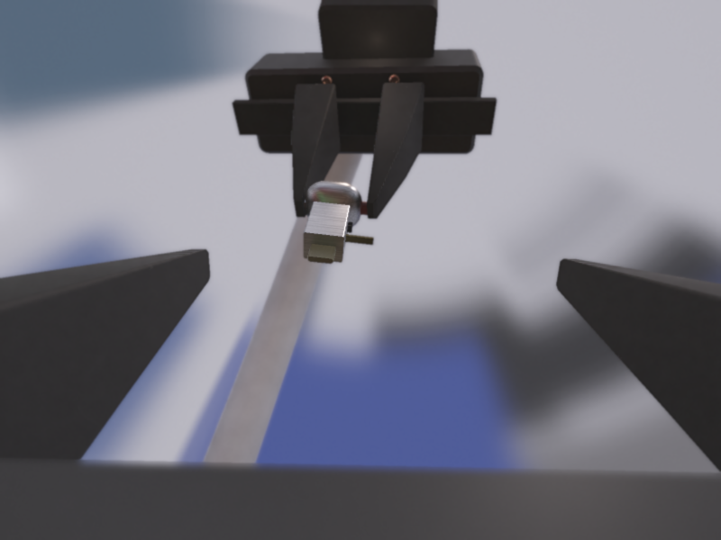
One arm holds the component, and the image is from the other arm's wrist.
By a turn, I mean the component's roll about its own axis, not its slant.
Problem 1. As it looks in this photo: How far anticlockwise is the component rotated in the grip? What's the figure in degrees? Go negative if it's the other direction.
-7
